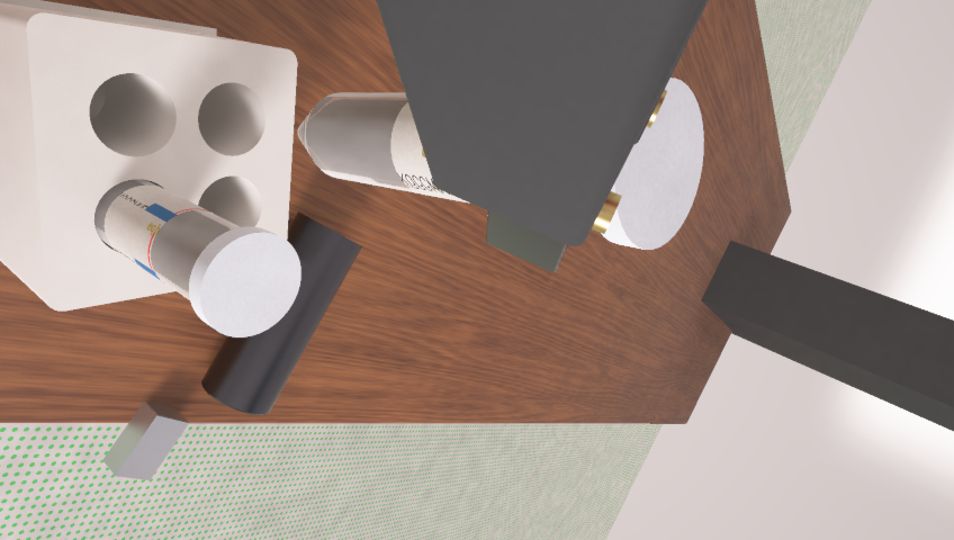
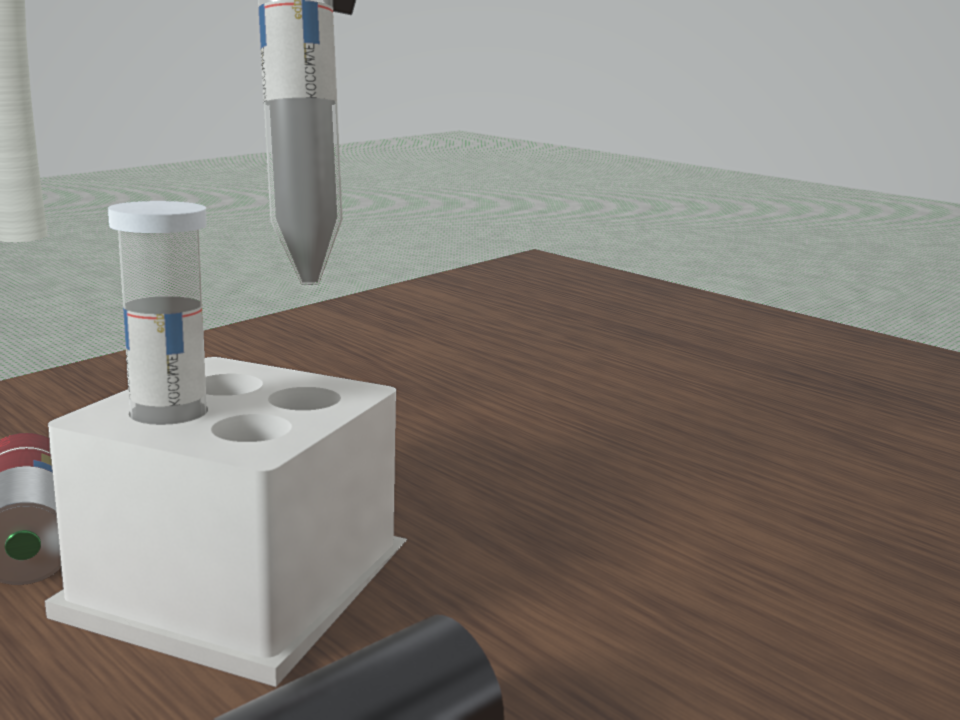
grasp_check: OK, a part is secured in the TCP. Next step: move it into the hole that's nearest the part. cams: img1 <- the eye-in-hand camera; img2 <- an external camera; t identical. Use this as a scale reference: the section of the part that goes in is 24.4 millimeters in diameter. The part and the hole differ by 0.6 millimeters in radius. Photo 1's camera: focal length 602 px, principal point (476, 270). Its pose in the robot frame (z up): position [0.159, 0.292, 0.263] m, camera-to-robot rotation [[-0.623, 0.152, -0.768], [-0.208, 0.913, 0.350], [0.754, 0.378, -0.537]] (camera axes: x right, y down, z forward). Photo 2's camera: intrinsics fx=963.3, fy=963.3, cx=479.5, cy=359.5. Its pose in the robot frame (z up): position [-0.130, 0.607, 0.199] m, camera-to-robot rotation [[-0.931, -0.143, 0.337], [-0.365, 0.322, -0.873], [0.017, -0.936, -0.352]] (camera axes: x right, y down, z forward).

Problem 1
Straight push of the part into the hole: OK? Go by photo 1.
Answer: Not yet. Swing the part's tail end 6 deg toward the bottom of the picture and 9 deg further from the camera, pivoting on its tip. Move the part 3.2 mm toward the bottom of the picture. Then guide it straight in.
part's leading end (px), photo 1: (306, 132)
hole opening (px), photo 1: (233, 120)
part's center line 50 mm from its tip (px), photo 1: (403, 142)
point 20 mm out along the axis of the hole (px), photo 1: (265, 130)
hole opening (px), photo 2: (304, 398)
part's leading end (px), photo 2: (310, 284)
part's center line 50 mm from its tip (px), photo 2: (302, 136)
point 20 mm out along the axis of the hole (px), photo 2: (304, 344)
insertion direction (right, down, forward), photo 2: [-0.04, 0.96, 0.29]
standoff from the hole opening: 40.7 mm
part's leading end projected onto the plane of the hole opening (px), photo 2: (311, 396)
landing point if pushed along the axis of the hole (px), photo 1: (235, 111)
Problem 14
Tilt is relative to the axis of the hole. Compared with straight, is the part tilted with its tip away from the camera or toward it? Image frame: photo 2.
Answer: It's tilted with its tip toward the camera.
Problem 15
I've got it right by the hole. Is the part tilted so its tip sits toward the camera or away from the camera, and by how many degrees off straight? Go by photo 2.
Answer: Tip toward the camera, 10°
